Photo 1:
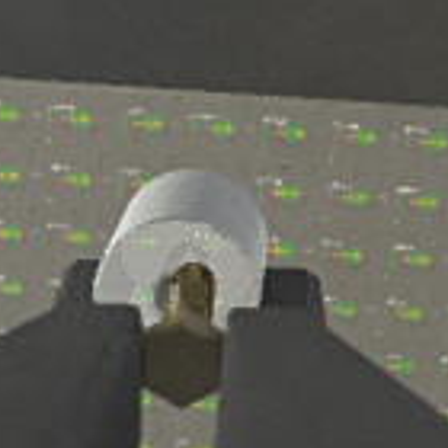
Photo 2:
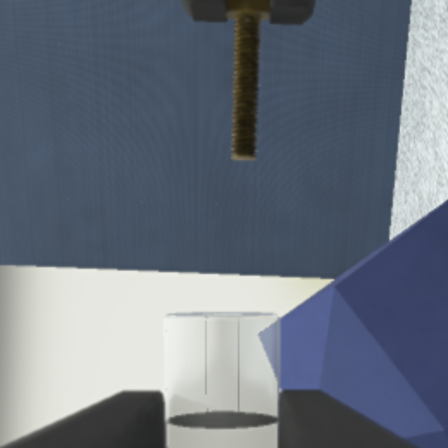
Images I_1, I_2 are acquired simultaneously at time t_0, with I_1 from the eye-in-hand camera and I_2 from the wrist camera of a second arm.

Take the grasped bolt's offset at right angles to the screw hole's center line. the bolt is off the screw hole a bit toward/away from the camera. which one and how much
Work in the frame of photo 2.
away, 7.7 mm
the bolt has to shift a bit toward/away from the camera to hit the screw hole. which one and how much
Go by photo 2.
toward, 7.7 mm
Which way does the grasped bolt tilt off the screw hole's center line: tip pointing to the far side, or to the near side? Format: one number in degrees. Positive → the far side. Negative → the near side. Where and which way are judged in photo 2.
0
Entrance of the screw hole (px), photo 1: (176, 298)
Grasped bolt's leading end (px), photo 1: (193, 282)
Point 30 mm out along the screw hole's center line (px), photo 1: (147, 394)
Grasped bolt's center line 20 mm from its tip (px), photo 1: (184, 351)
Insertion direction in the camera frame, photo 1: [0.04, -0.28, 0.96]
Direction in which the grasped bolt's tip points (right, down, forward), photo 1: [0.00, -0.28, 0.96]
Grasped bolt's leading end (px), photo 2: (243, 159)
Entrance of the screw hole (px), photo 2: (222, 314)
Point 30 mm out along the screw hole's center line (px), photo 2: (220, 97)
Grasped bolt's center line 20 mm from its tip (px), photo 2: (248, 18)
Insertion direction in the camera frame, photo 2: [0.00, 0.99, 0.12]
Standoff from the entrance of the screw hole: 22.5 mm
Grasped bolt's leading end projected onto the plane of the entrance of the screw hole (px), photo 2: (244, 311)
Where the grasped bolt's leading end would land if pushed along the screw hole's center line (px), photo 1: (209, 223)
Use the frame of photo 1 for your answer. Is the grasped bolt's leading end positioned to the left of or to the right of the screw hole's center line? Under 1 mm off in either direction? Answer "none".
Right
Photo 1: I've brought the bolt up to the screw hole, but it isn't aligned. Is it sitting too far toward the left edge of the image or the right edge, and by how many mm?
The right edge, 3.4 mm
